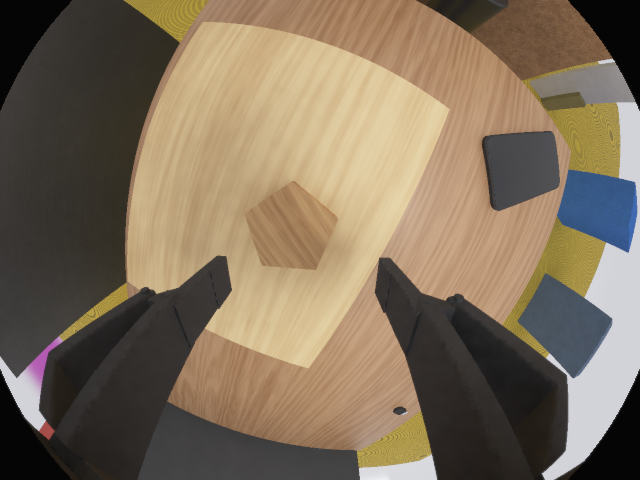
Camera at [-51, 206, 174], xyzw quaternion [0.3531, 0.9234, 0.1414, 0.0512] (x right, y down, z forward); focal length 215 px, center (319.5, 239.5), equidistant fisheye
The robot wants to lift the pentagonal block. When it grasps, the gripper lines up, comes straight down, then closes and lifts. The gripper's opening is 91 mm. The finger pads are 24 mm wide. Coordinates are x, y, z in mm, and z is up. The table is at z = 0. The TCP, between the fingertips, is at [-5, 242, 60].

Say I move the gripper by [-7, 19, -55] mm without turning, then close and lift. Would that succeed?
No

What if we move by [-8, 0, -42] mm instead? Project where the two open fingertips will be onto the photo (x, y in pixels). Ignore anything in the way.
[255, 243] and [371, 244]

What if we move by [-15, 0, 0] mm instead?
[243, 259] and [395, 260]
